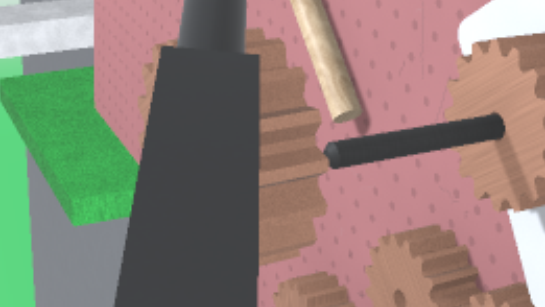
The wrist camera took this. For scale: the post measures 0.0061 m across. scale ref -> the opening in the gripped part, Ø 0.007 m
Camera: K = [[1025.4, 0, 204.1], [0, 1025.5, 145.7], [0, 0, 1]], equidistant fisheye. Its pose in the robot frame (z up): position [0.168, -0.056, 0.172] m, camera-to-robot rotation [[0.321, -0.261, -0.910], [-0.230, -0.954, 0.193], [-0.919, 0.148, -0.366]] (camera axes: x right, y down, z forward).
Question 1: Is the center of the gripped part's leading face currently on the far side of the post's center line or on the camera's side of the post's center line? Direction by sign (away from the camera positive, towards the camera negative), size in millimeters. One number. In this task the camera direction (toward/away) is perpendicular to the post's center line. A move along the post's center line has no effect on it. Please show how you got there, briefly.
Leading end at x=269, y=143, post at x=326, y=156
Gap along the axis ≈ 26.3 mm
Pushed straight on, it lands at x=391, y=123
Its miss has a component of 69.9 px towards the camera
Scale that way ≈ 2.44 px/mm
Offset = 69.9 / 2.44 = 28.6 mm
Answer: -28.6
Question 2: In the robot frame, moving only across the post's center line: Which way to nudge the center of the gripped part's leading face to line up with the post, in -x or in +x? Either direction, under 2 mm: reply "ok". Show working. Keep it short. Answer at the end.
Move down in the image ≈ 4.4 mm, along [-0.19, -0.98, 0.00]
Move away from the camera ≈ 28.6 mm, along [-0.98, 0.19, 0.00]
x: 4.4 × -0.19 + 28.6 × -0.98 = -28.9 mm
Answer: -x
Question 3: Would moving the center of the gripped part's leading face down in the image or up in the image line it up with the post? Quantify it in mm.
down, 4.4 mm
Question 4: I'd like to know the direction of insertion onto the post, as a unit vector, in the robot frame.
[0.00, 0.00, -1.00]
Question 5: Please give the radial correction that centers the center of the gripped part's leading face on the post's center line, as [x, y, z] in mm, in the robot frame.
[-28.9, 1.0, 0.0]
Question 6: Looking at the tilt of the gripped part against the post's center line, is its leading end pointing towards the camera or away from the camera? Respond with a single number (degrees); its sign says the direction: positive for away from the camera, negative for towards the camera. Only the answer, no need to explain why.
1
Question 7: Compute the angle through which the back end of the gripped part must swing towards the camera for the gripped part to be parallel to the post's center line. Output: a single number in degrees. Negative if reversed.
-1
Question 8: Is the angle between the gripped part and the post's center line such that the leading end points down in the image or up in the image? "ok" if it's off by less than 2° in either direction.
ok
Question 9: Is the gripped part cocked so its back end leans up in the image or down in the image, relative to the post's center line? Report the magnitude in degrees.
down, 1°
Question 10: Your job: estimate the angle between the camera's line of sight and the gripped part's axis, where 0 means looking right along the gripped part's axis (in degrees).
64°
